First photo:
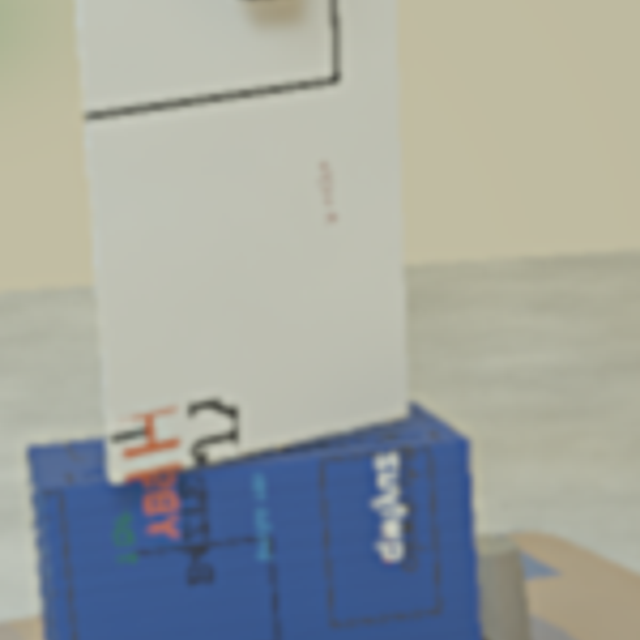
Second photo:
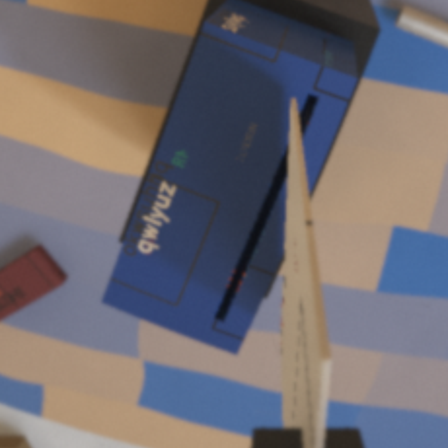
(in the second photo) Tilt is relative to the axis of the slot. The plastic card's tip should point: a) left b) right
b

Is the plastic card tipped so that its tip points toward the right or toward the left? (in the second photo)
Its tip points toward the left.

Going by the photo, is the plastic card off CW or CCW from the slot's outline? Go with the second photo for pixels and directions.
It's off 18° CCW.

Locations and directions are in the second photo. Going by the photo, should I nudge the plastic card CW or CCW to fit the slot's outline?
Nudge it 18° CW.

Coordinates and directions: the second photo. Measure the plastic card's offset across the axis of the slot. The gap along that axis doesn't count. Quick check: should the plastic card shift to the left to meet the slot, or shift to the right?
It should shift to the left.

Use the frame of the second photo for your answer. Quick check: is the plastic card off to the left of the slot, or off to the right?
It's off to the right.

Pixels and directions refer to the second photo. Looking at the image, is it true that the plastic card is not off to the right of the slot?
No
